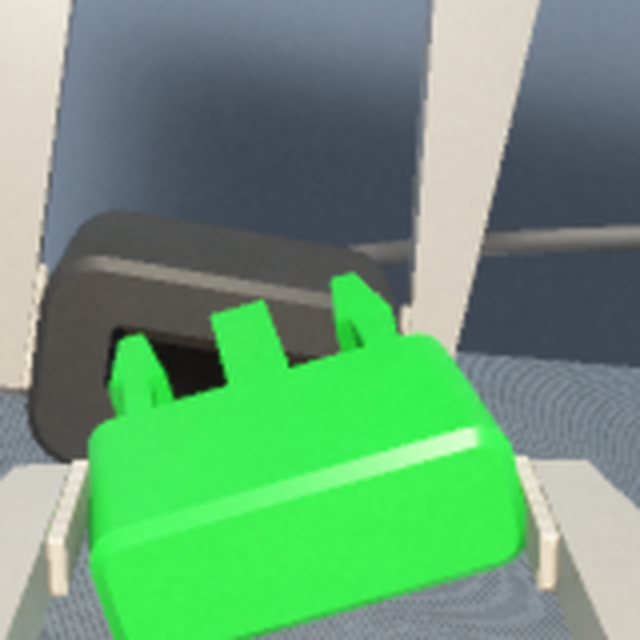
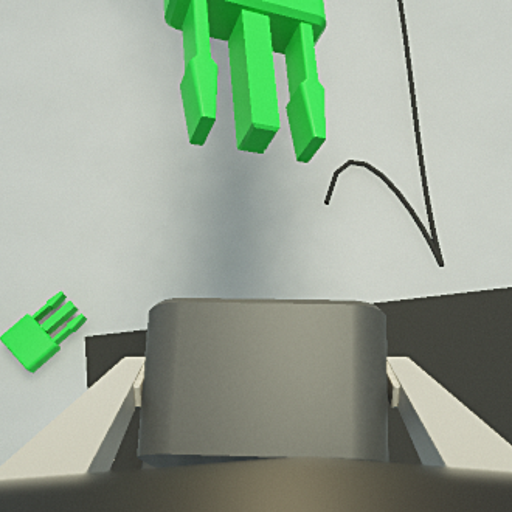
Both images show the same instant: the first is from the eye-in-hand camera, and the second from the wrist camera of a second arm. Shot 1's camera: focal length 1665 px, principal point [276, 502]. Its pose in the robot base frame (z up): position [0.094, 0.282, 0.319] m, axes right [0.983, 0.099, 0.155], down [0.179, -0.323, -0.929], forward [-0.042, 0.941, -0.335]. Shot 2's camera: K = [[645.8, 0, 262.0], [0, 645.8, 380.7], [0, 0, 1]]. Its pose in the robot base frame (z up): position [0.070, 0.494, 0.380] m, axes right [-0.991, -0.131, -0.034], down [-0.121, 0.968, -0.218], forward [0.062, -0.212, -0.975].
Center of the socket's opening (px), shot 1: [222, 377]
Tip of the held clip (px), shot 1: [247, 344]
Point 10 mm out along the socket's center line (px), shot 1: [219, 405]
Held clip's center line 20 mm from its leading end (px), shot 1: [270, 417]
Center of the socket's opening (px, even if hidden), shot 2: [264, 318]
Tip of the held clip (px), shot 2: [258, 141]
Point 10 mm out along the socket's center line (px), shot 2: [265, 267]
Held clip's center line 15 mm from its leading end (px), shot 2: [251, 67]
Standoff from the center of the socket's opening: 28.0 mm
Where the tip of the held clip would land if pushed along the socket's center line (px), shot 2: [252, 293]
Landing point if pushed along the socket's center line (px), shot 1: [252, 273]
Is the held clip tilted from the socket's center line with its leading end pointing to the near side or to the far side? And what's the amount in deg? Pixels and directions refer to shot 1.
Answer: 1° to the near side
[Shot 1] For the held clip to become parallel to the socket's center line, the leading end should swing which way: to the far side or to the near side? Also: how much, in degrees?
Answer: 1° to the far side
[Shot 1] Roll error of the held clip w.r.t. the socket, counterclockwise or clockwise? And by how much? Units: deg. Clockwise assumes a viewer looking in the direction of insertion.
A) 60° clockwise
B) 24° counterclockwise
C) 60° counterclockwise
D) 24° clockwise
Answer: B
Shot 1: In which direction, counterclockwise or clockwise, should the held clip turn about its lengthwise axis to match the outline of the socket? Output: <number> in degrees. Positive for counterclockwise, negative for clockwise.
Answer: -24
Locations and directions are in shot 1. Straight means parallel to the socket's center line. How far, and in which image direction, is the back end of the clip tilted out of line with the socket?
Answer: 7° to the right
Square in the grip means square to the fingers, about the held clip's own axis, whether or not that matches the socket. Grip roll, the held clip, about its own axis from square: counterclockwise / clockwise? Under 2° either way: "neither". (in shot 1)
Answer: Counterclockwise
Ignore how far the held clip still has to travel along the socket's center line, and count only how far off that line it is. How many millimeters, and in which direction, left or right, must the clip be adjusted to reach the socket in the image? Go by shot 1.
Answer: 2.1 mm, left
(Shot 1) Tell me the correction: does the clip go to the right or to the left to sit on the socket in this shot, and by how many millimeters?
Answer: To the left, 2.1 millimeters
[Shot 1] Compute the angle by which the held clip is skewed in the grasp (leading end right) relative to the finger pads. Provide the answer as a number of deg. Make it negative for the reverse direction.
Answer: -7
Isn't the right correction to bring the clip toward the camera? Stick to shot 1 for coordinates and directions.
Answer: No
